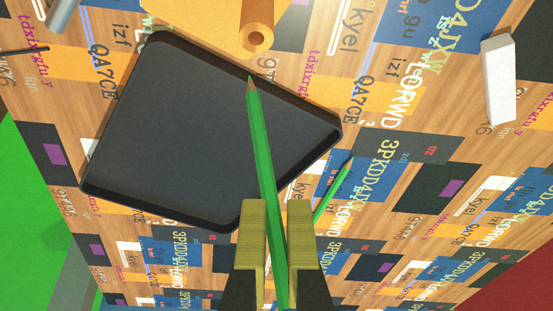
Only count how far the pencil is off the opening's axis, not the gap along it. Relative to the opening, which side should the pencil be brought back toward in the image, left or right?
Right
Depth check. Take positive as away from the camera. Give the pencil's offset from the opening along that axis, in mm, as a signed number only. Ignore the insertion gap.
+18.0
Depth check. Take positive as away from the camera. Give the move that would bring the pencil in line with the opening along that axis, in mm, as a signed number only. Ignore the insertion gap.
-18.0
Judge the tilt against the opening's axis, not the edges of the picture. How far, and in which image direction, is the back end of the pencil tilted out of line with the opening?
10° to the right
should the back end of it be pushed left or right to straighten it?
left
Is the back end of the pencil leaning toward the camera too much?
No
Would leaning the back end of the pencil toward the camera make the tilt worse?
No
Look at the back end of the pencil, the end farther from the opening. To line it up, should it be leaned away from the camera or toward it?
Toward it
